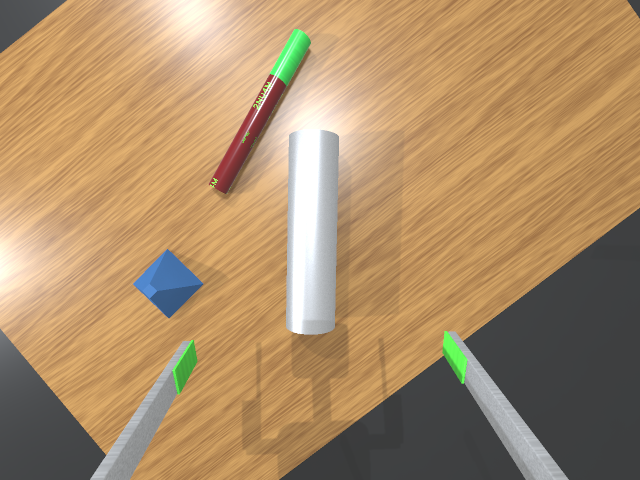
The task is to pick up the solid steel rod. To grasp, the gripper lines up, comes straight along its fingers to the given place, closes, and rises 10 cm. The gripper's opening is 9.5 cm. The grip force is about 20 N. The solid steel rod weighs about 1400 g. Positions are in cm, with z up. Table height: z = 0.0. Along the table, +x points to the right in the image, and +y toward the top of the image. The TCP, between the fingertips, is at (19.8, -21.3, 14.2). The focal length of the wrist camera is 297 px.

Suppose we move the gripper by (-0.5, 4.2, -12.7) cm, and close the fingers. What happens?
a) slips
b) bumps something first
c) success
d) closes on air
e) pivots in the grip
c

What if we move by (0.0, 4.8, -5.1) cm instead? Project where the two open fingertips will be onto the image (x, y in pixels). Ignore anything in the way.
(231, 226) and (405, 220)

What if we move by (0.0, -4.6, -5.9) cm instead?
(238, 385) and (399, 379)
